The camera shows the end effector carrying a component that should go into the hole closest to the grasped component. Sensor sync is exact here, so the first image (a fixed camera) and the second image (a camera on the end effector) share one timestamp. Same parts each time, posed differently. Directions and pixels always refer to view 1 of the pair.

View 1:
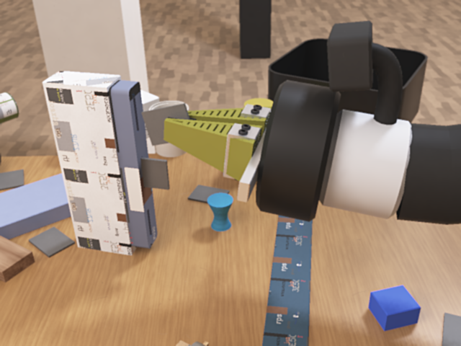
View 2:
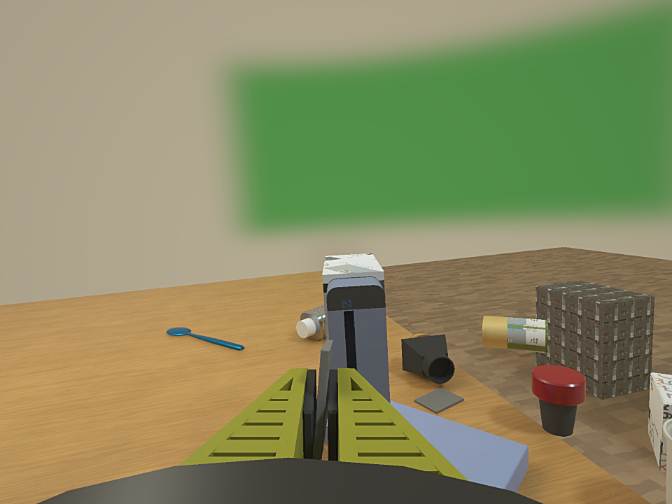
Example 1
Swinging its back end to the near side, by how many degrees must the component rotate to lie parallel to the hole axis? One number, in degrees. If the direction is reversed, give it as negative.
-7
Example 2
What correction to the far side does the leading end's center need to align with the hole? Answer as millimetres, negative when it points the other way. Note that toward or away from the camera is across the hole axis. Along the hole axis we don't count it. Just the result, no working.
4.7

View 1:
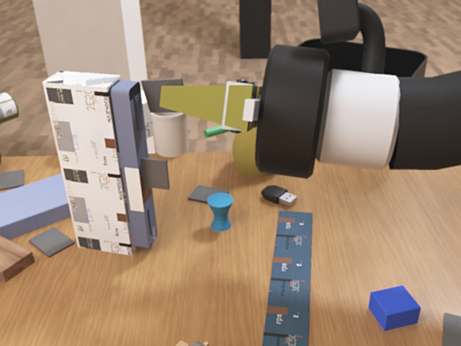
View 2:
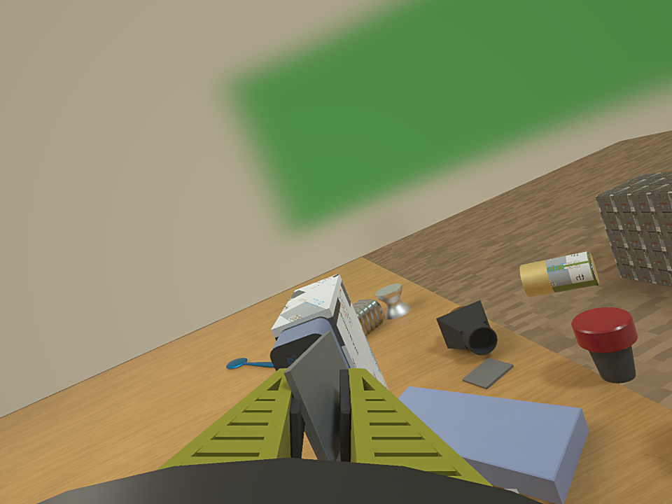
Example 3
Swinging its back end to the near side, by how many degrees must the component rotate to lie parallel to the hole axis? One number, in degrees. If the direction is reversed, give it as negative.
-12
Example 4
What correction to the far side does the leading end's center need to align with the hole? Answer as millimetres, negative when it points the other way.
-9.4

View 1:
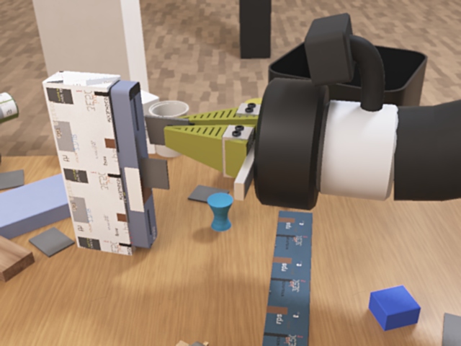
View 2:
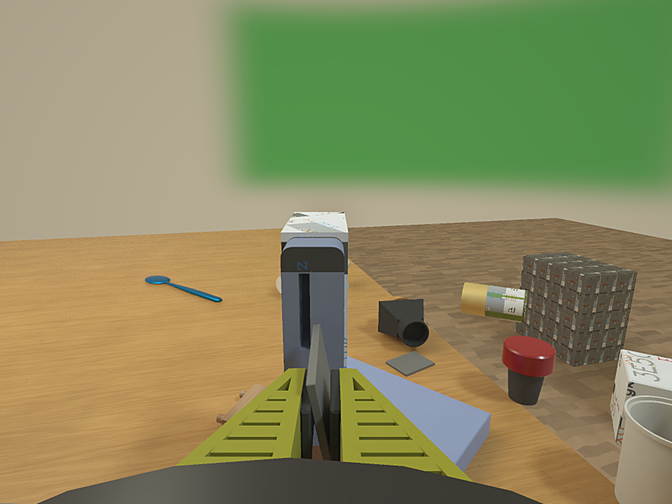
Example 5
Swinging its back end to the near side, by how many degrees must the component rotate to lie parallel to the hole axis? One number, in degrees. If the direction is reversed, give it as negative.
0
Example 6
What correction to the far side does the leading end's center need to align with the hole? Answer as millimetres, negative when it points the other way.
-11.5

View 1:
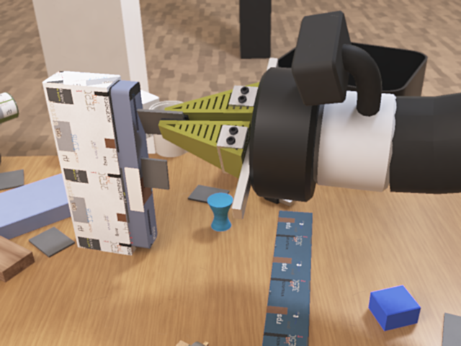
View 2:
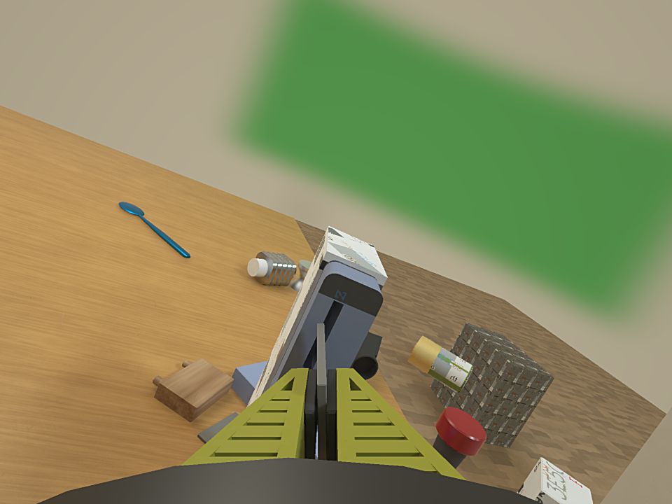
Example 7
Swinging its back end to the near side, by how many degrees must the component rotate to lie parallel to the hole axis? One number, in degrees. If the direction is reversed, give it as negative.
2
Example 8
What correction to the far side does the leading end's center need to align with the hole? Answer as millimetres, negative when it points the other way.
-4.5

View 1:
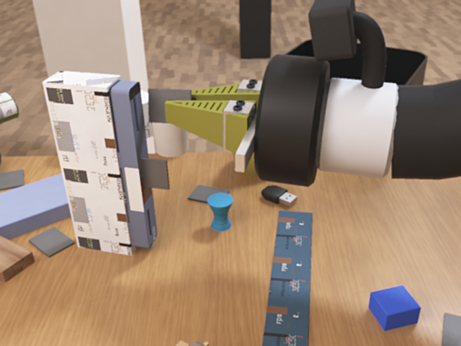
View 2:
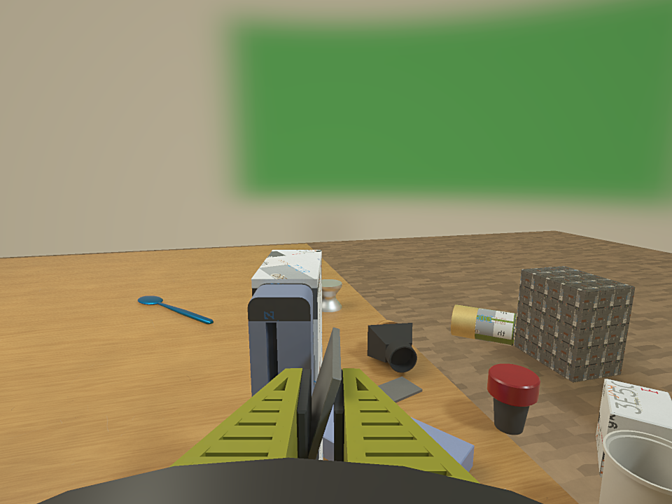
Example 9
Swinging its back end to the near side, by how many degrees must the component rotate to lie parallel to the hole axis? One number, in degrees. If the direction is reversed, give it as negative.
-1
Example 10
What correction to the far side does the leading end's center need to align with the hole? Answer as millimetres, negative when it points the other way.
-14.9
